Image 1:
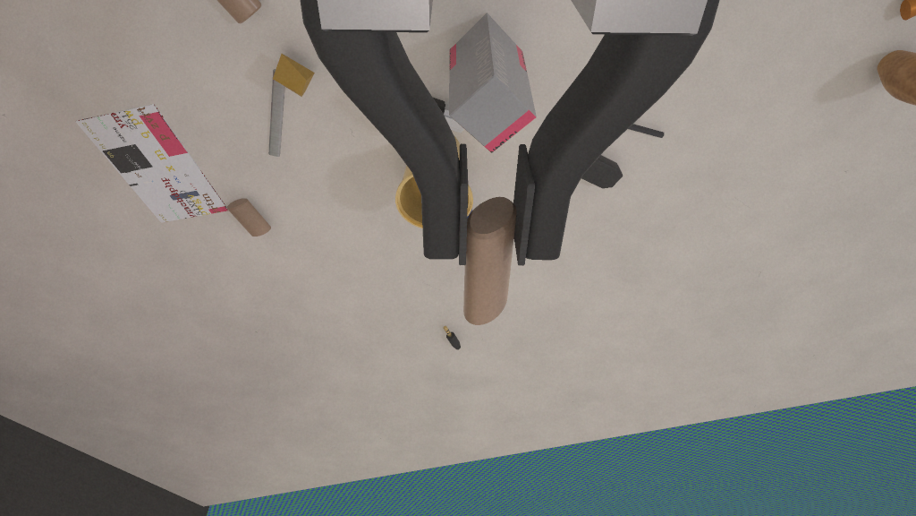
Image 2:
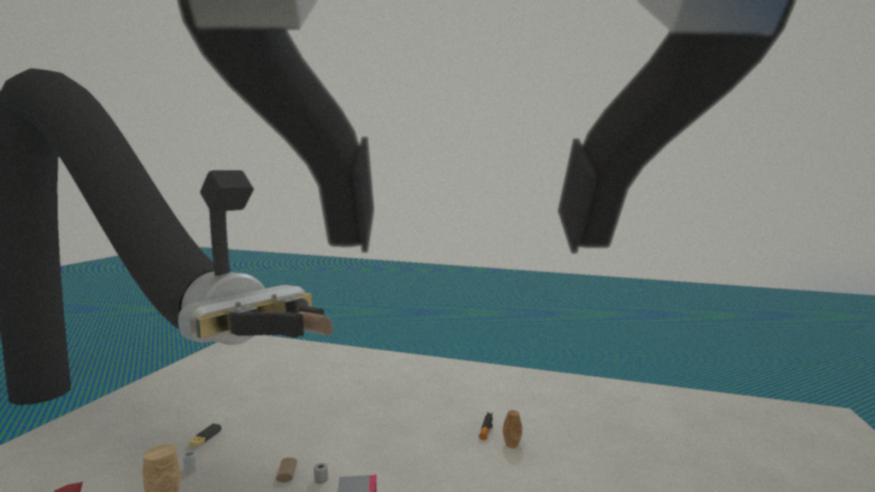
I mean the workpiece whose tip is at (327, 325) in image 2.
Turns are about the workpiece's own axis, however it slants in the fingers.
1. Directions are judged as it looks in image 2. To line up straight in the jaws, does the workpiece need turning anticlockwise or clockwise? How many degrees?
27° clockwise
